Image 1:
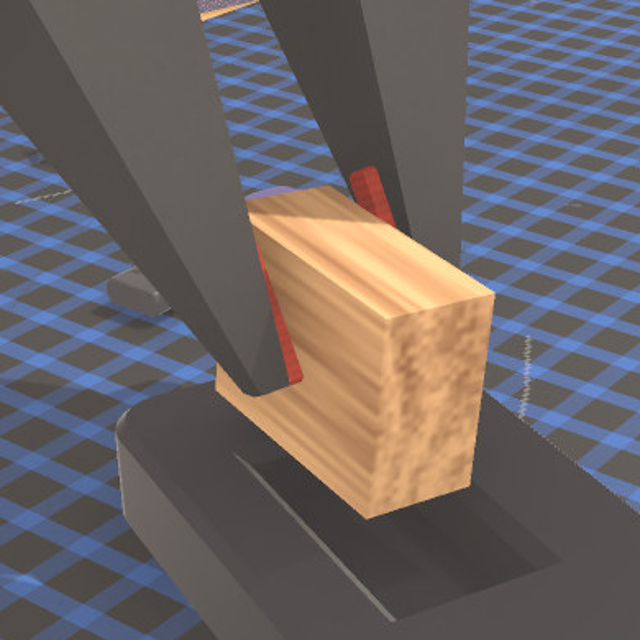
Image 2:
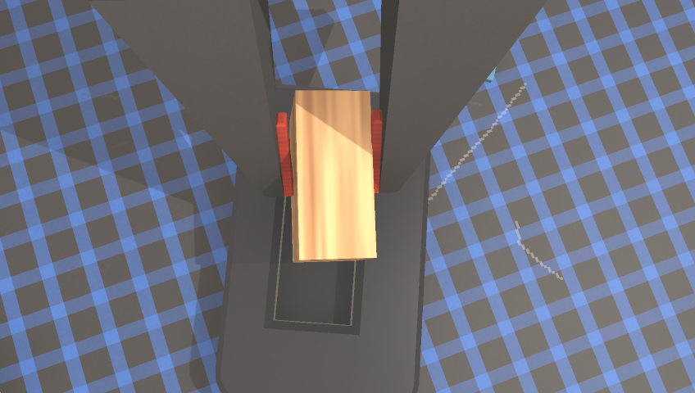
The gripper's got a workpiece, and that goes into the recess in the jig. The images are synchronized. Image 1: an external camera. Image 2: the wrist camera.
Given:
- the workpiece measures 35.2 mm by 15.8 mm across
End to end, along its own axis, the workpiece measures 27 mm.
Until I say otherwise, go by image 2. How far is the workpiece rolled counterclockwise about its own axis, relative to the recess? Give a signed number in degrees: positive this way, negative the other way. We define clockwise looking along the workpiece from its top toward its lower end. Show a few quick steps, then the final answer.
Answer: Across its lower end, its midline runs from (291, 190) to (354, 189)
Matched to the recess, that would run from (291, 187) to (354, 193)
So it's rolled about 6° counterclockwise
Final answer: 6
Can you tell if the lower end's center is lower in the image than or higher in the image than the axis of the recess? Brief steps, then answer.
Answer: Lower end at (323, 190), recess at (318, 244)
Gap along the axis ≈ 2.8 mm
Pushed straight in, it lands at (322, 192)
Its miss has a component of 51.9 px up in the image
Scale that way ≈ 3.95 px/mm
Offset = 51.9 / 3.95 = 13.1 mm
Final answer: Higher
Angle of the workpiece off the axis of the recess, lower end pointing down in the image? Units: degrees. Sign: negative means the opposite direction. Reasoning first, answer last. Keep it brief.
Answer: Lower end at (323, 190)
20 mm back along its center line: (331, 178)
If it were straight, that would be at (324, 173)
The difference has a component of 4.5 px down in the image
At about 4.51 px/mm, that's 4.5 / 4.51 = 1.0 mm
Its top leans asin(1.0 / 20) = 3° that way, so its lower end points up in the image
Final answer: -3
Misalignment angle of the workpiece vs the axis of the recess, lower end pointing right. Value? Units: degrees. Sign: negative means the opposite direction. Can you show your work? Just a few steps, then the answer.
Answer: Lower end at (323, 190)
20 mm back along its center line: (331, 178)
If it were straight, that would be at (324, 173)
The difference has a component of 7.7 px right
At about 4.61 px/mm, that's 7.7 / 4.61 = 1.7 mm
Its top leans asin(1.7 / 20) = 5° that way, so its lower end points left
Final answer: -5
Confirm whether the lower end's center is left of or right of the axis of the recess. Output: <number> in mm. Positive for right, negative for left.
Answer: 0.9
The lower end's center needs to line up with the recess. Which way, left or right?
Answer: Left
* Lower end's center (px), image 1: (338, 436)
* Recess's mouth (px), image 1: (388, 503)
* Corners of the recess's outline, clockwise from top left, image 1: (250, 453), (381, 415), (540, 557), (397, 607)
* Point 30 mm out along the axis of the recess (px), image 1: (386, 284)
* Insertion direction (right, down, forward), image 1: [-0.01, 0.87, 0.49]
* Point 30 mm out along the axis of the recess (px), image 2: (319, 229)
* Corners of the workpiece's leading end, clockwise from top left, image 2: (289, 121), (352, 121), (357, 260), (292, 262)
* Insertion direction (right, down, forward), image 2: [-0.05, 0.17, 0.98]
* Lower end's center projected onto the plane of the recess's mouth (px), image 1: (338, 455)
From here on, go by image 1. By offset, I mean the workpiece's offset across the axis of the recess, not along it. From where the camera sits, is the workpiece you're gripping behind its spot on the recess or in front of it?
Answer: Behind
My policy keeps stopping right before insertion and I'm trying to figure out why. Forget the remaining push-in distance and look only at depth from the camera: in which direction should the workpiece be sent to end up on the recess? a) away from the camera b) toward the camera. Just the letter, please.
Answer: b
